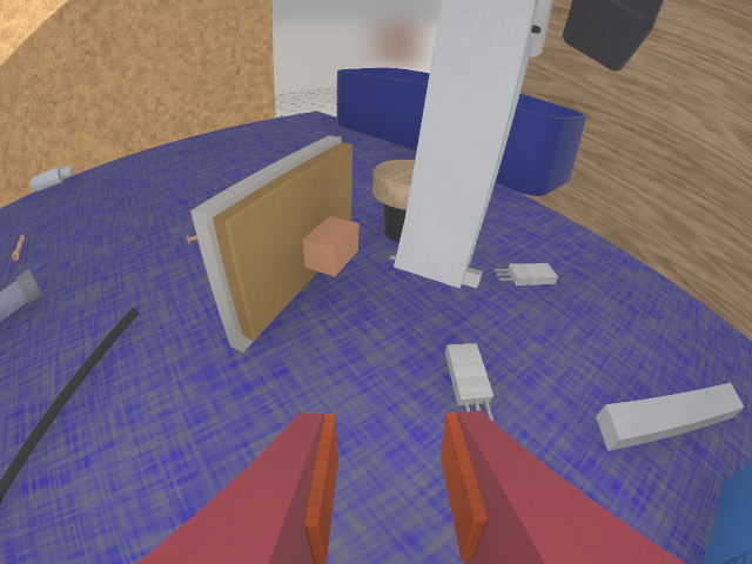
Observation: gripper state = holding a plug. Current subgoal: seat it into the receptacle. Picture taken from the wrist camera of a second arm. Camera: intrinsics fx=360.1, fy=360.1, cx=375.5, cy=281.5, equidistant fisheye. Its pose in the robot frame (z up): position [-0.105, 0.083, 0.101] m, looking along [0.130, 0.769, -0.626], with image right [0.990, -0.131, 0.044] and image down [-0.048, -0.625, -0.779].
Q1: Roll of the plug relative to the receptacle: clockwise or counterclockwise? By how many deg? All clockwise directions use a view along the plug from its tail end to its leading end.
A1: 27 degrees clockwise

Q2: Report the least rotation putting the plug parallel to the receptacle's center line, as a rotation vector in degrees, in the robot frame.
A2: [1, 2, 0]

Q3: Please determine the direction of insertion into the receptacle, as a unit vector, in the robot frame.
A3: [-0.86, 0.52, 0.00]

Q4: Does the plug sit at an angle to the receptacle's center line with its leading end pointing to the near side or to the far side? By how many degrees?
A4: 2 degrees to the far side

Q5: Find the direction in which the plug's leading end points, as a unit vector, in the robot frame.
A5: [-0.85, 0.52, -0.04]

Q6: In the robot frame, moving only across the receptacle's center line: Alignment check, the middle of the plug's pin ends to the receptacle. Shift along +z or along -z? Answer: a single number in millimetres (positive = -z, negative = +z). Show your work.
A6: Move toward the bottom of the picture ≈ 2.2 mm, along [-0.31, -0.51, -0.80]
Move to the far side ≈ 0.2 mm, along [0.42, 0.69, -0.59]
z: 2.2 × -0.8 + 0.2 × -0.59 = -1.9 mm
So: 1.9

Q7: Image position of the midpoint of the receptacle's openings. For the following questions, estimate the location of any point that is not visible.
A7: [347, 249]

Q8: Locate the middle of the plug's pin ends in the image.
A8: [393, 256]

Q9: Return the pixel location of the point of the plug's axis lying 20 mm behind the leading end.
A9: [445, 270]

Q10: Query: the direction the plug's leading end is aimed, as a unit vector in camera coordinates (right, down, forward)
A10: [-0.91, -0.26, 0.32]

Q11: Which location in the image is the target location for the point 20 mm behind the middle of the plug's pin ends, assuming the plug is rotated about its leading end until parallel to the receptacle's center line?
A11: [445, 271]

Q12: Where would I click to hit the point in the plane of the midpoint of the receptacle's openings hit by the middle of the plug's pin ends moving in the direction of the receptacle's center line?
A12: [348, 243]
